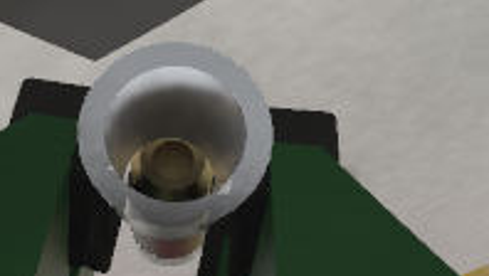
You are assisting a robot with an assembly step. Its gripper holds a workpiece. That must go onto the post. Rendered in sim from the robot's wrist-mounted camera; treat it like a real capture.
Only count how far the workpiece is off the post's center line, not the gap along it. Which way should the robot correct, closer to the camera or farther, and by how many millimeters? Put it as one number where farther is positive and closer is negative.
+3.7 mm
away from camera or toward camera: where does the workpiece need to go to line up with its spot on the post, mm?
away from camera, 3.7 mm
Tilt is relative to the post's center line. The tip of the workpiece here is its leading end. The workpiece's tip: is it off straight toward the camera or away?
Away, by 11°.
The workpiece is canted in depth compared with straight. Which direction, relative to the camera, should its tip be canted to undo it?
Toward the camera
